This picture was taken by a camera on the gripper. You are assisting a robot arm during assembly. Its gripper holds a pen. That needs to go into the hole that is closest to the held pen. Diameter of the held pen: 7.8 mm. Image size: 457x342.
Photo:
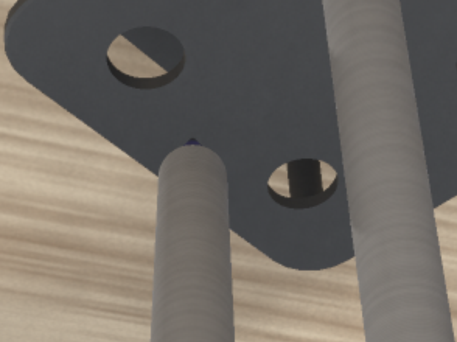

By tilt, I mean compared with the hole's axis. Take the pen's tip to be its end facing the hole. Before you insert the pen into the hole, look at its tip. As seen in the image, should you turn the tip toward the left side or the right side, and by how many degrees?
The left side, 2 degrees
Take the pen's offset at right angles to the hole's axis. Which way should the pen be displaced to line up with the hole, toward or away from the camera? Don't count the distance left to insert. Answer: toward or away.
toward
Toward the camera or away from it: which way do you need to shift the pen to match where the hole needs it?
Toward
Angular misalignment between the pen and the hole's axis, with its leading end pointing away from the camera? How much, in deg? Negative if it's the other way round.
24
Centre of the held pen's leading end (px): [192, 141]
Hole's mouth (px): [146, 58]
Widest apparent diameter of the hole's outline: 79 px
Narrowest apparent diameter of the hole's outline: 62 px
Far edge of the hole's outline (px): [148, 89]
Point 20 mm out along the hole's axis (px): [151, 183]
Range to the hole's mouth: 18.2 cm
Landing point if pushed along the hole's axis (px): [188, 72]
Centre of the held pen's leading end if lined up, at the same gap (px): [149, 127]
